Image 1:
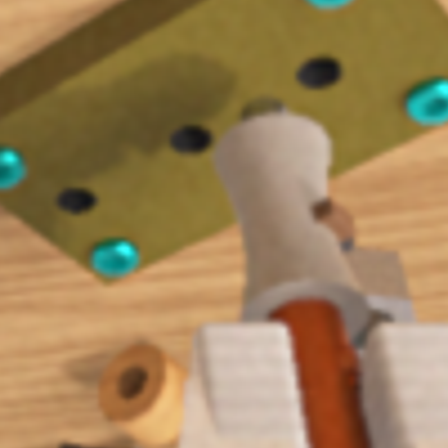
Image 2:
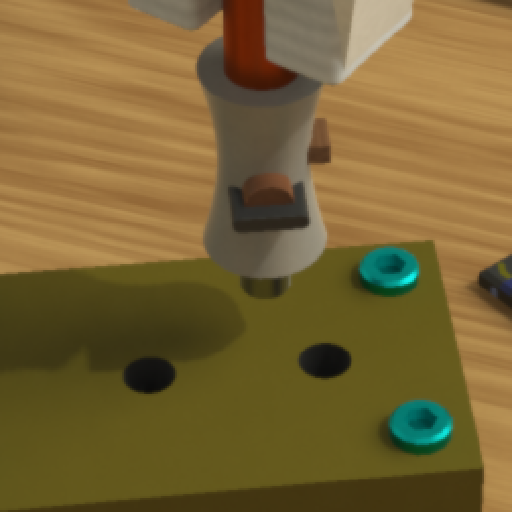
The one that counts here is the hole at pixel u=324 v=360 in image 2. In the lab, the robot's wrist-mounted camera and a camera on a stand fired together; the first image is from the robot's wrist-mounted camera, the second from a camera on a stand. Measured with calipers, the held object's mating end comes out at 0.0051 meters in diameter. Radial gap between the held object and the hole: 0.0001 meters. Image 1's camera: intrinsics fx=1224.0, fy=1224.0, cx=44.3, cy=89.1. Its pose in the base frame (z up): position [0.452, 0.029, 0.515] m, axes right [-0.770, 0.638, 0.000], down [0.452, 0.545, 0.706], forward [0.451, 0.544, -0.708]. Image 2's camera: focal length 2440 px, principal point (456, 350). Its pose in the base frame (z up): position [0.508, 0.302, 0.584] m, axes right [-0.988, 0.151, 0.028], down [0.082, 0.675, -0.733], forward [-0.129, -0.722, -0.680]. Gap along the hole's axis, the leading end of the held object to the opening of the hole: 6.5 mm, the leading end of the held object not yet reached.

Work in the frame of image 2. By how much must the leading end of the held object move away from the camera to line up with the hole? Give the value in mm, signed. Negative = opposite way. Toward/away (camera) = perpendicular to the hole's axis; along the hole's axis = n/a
-5

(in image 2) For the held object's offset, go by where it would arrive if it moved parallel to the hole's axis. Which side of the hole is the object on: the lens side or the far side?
the far side
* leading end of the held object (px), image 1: (262, 112)
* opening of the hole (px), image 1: (319, 73)
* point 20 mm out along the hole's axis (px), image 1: (351, 210)
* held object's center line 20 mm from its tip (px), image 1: (292, 259)
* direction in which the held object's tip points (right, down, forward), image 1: [-0.02, -0.71, 0.71]
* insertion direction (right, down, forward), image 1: [0.00, -0.71, 0.71]
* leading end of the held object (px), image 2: (265, 283)
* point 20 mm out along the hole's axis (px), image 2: (323, 207)
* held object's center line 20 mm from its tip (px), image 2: (263, 126)
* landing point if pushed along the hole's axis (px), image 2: (266, 331)
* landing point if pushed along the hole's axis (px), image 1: (255, 70)
